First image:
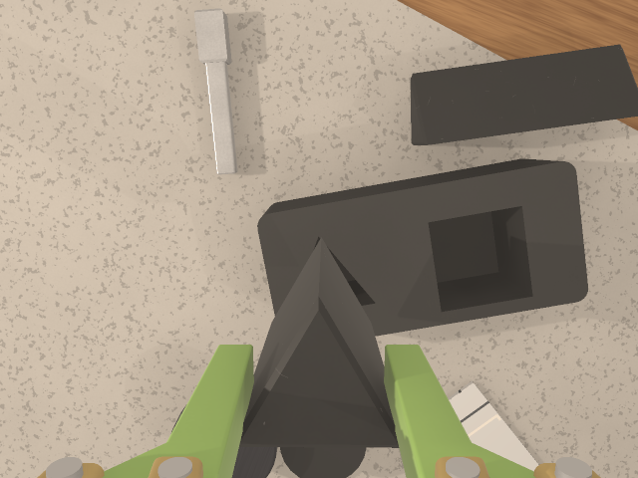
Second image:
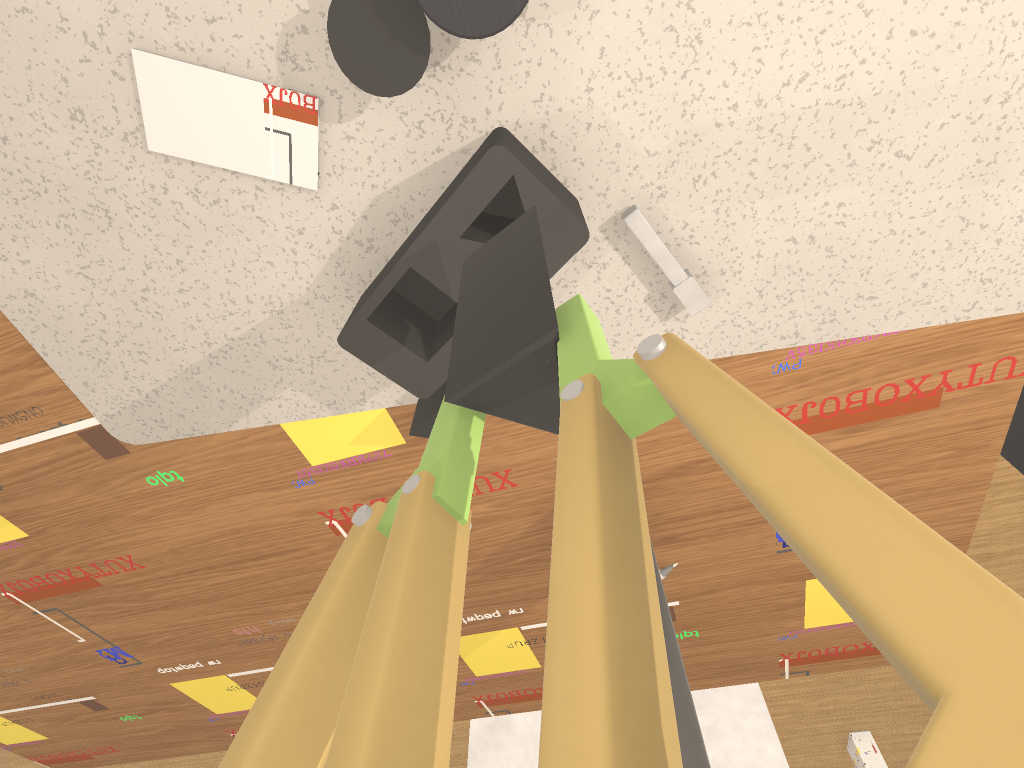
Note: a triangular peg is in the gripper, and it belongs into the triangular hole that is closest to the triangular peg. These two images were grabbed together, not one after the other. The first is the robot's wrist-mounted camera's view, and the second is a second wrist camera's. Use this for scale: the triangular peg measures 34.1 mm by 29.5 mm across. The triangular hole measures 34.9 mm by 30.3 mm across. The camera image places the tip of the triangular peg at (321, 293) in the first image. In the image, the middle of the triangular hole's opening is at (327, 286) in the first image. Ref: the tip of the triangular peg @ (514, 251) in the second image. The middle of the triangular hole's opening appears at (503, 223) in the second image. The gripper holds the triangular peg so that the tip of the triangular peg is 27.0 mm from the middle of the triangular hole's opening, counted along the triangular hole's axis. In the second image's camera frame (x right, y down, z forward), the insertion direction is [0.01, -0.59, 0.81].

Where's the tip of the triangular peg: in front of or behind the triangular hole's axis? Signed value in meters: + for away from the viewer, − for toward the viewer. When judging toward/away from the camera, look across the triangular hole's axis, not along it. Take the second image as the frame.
0.0018
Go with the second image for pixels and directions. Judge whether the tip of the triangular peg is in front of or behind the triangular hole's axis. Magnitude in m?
behind, 0.0018 m
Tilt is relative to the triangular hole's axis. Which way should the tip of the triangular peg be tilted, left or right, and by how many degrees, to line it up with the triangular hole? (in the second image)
Right, 2 degrees
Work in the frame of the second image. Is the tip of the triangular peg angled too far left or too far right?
Too far left
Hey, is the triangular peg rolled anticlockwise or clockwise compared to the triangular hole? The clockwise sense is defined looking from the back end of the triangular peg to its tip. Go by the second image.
clockwise
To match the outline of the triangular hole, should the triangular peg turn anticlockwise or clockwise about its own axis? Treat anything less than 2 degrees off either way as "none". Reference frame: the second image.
anticlockwise
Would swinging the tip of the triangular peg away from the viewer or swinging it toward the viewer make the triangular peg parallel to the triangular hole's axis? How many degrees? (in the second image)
away, 1 degree
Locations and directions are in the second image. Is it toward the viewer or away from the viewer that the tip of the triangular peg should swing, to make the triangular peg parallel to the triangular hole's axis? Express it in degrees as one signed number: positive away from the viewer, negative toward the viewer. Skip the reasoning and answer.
1
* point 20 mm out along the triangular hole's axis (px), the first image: (328, 300)
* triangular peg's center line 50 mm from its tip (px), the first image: (320, 338)
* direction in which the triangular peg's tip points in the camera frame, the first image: [0.01, -0.13, 0.99]
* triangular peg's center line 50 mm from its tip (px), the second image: (518, 317)
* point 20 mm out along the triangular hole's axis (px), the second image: (502, 240)
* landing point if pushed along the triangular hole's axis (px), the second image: (514, 228)
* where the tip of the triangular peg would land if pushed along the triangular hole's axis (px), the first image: (321, 275)
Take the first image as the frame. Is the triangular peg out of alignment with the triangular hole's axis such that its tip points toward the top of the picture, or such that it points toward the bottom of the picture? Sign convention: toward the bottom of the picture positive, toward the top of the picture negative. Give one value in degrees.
2
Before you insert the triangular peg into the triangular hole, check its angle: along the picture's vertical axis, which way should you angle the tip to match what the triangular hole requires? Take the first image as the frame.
Up
